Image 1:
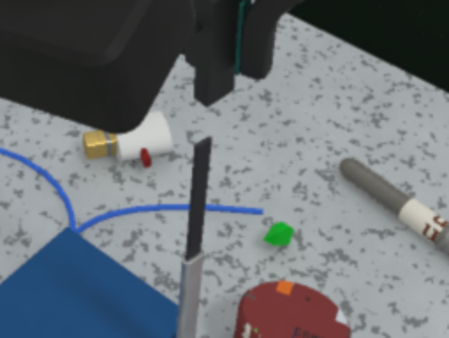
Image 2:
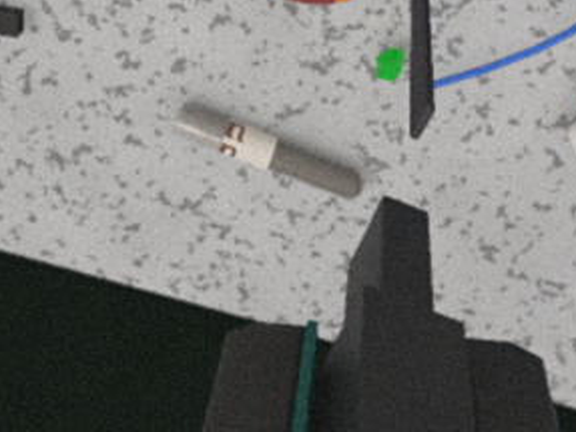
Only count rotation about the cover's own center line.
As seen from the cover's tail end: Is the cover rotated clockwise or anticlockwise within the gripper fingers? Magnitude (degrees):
20° clockwise

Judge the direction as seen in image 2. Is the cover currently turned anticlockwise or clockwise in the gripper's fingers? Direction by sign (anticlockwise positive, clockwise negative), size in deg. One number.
-20

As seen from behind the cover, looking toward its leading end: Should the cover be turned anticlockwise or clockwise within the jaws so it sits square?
Anticlockwise

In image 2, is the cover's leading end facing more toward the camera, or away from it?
Away

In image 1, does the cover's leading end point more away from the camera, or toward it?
Away

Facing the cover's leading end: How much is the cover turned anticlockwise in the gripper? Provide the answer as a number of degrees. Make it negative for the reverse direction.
20
